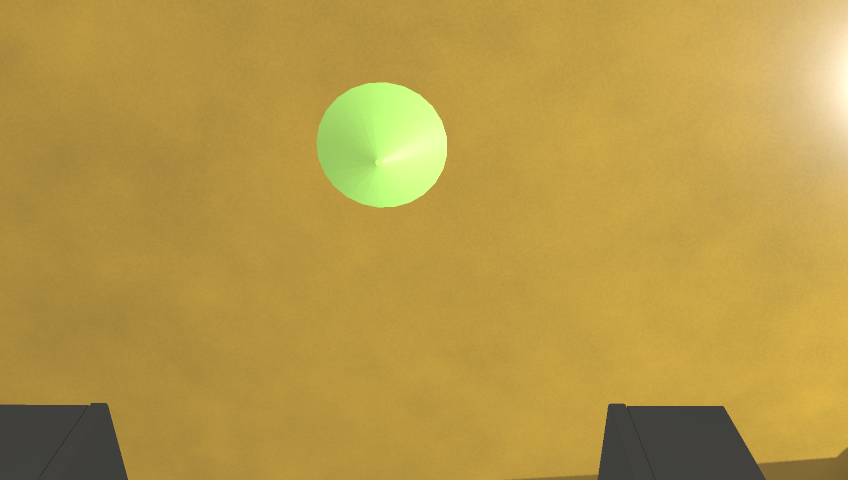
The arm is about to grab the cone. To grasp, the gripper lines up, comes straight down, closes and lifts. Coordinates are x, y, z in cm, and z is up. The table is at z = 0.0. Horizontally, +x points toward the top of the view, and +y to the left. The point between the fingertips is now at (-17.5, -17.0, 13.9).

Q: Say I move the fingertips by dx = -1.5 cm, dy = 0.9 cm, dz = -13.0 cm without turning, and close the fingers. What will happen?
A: It slips out of the fingers as they lift.

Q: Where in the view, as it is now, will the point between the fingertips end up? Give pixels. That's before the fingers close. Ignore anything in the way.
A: (374, 199)

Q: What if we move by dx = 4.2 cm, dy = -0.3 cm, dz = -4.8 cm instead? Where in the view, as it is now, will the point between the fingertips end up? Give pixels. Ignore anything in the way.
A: (397, 81)

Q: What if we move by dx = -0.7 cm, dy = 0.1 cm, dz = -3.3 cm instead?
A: (374, 365)

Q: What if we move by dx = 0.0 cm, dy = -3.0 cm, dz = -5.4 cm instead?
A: (531, 277)
